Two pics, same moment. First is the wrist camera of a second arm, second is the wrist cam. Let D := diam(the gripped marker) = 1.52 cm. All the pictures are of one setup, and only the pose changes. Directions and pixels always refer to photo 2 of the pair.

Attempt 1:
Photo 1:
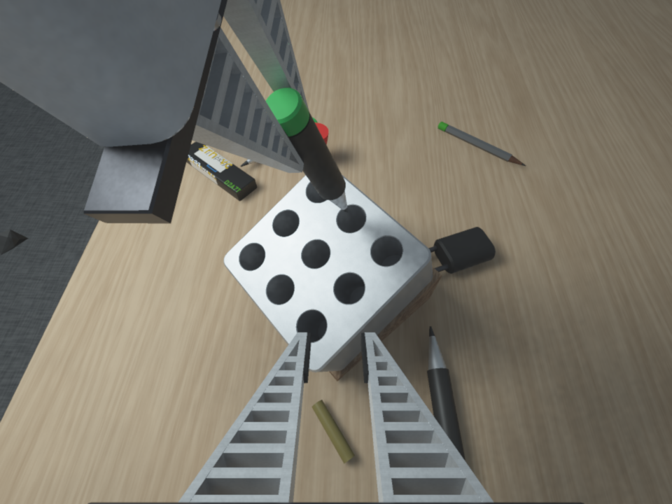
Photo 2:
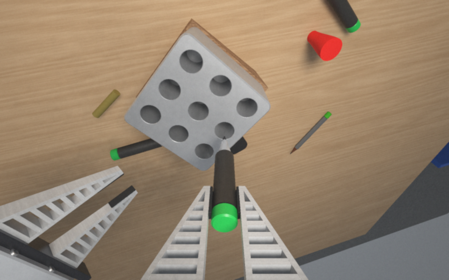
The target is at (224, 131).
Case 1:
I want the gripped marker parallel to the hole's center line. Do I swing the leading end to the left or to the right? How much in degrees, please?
0°

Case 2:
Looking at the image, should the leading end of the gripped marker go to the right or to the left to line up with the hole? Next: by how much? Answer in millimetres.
0 mm
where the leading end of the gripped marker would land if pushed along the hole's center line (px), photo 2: (224, 131)

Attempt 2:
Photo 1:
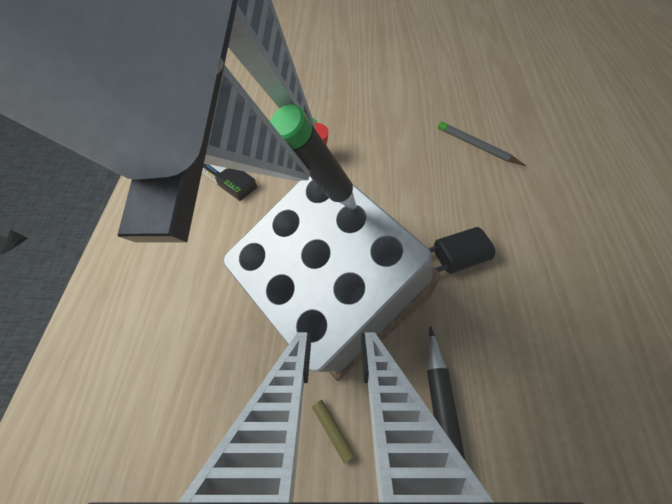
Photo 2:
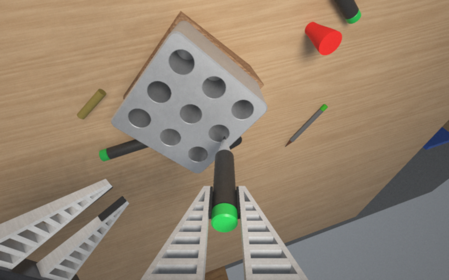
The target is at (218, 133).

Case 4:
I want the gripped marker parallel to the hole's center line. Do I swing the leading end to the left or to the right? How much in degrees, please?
2° left

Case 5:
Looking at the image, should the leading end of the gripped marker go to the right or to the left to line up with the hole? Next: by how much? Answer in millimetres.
5 mm left
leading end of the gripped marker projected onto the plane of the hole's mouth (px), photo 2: (224, 136)

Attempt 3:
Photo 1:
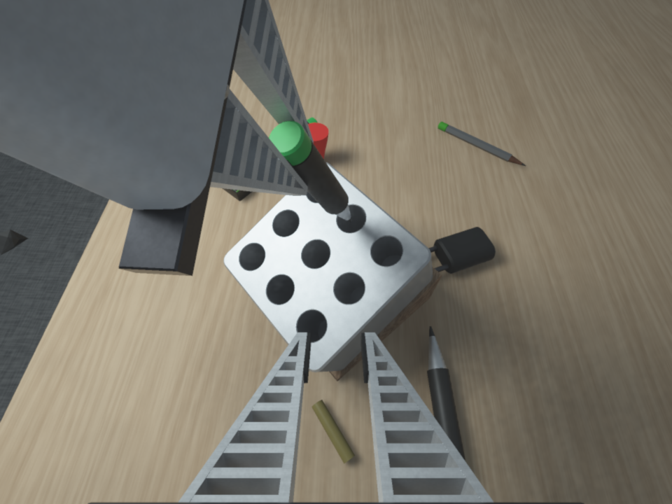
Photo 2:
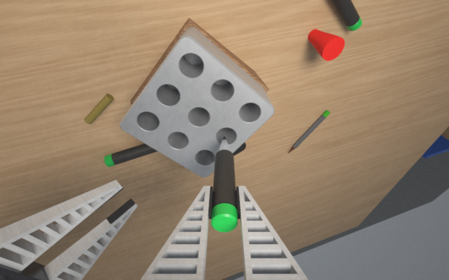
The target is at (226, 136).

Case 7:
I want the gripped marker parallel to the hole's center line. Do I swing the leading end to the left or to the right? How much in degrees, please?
2° left

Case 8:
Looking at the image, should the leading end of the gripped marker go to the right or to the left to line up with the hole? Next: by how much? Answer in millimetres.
2 mm right
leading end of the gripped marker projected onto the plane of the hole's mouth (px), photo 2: (224, 136)

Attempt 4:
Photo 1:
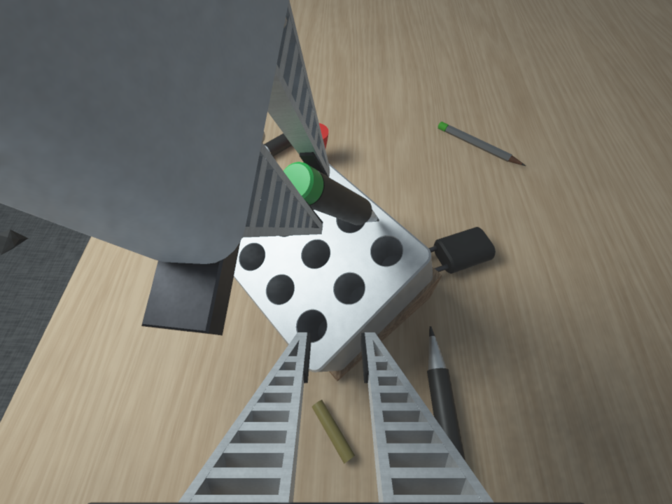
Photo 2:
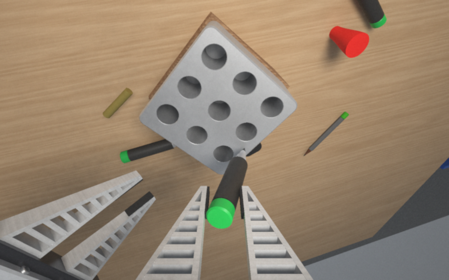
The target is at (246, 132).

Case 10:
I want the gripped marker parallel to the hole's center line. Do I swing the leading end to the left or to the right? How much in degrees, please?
11° left

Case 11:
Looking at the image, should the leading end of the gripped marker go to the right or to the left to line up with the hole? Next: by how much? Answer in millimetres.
4 mm right
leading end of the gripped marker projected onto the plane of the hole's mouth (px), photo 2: (244, 148)

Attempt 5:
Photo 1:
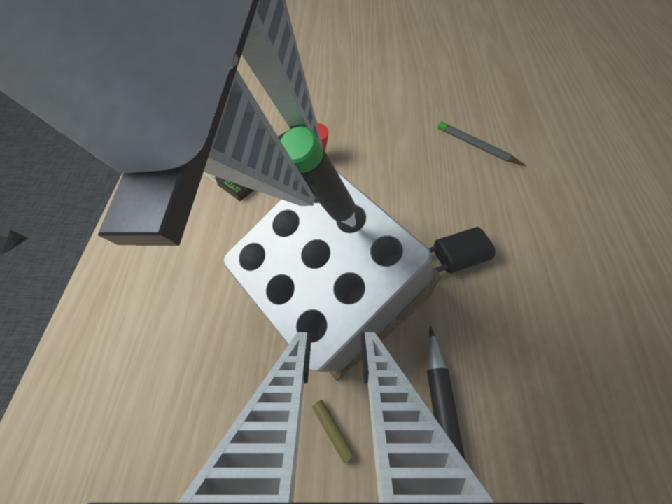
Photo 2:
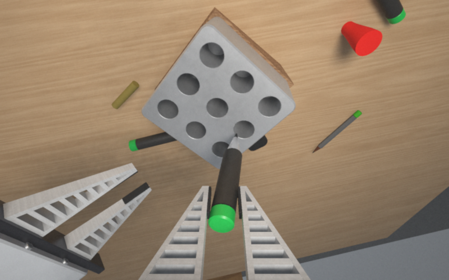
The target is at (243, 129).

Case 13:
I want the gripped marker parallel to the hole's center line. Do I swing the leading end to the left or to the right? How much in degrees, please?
2° left

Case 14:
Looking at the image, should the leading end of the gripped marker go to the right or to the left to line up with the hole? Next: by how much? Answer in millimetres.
6 mm right
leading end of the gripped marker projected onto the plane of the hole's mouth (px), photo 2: (236, 132)
